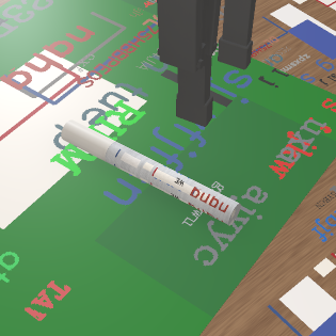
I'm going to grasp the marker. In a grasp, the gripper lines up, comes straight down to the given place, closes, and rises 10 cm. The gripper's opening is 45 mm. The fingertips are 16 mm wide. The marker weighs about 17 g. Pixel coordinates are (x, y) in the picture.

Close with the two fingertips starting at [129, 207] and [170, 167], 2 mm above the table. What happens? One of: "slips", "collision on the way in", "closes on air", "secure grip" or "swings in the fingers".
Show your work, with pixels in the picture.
Way in: clear.
The fingers overlap it by 14 mm from their tips.
Width at the pads: 15 mm
Once gripped, the pads press on it head-on.
Weight: about 17 g
Center of mass: [146, 169], 9 mm horizontally from the middle of where it's gripped
The pads can hold that.
Answer: secure grip
